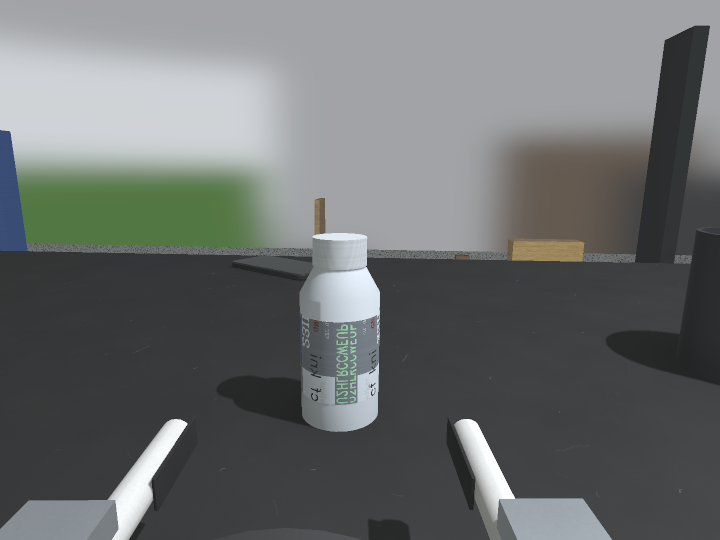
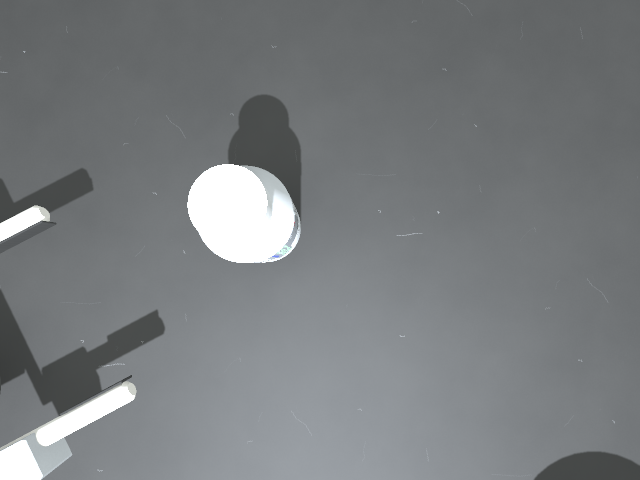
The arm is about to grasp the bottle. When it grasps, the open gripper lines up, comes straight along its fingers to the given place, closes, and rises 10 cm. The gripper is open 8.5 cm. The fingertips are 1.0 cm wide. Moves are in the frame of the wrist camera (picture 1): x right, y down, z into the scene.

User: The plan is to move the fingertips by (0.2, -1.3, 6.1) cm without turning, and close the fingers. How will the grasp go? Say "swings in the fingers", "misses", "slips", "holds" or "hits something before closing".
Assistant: misses
